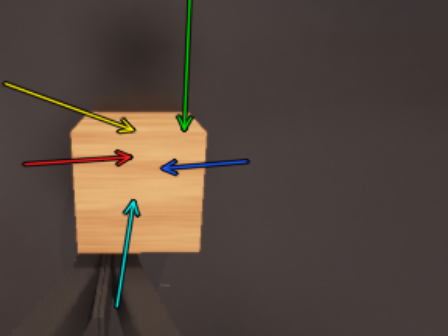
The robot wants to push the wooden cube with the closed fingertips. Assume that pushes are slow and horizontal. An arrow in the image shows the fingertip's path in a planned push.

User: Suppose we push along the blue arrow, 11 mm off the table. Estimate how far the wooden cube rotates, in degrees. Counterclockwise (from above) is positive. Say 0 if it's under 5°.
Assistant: 0
